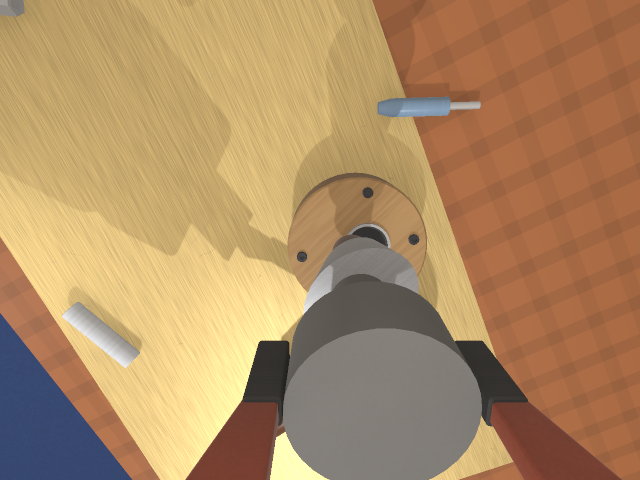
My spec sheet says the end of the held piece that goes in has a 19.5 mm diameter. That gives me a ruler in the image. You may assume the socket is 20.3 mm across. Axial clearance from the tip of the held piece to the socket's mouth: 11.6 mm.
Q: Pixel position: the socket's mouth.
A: (367, 246)

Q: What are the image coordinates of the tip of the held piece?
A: (350, 251)

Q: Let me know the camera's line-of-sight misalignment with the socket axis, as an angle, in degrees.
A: 17°

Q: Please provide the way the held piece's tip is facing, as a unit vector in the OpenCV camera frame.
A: [0.01, -0.31, 0.95]

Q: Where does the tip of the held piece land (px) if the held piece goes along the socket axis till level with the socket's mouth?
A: (349, 245)

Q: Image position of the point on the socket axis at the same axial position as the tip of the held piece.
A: (369, 252)

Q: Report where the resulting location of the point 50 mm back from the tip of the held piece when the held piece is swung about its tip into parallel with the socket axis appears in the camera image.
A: (359, 288)

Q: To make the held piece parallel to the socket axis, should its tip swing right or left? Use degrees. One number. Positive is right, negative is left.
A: -1

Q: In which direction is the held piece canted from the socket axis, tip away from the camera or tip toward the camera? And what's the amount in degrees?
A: toward, 2°

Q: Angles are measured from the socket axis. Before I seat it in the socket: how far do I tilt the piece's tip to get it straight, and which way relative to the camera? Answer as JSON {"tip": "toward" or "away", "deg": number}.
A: {"tip": "away", "deg": 2}

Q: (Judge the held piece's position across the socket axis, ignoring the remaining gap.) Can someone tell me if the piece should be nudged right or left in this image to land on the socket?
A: It should be nudged right.

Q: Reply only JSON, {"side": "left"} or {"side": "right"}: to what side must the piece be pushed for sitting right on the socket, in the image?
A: {"side": "right"}

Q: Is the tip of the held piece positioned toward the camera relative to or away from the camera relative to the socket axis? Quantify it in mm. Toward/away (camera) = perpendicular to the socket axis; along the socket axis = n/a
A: toward, 3.3 mm

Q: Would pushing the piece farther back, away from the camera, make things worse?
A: No

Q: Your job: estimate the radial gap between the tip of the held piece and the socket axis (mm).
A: 9.9 mm

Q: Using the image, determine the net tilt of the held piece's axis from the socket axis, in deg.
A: 3°
